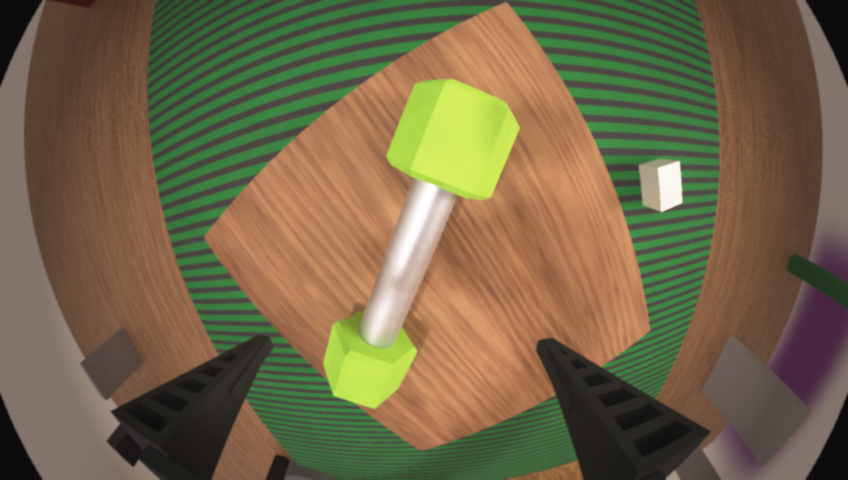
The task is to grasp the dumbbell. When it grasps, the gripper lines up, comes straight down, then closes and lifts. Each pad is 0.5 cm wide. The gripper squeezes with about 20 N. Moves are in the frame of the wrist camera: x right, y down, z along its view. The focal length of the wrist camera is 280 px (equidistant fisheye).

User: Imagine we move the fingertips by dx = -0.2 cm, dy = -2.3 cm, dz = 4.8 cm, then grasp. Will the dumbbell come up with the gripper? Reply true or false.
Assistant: false

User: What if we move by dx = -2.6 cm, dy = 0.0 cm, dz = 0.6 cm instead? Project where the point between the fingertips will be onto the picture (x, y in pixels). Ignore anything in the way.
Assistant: [334, 341]

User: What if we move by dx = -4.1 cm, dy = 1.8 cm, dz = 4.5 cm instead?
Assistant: [332, 345]
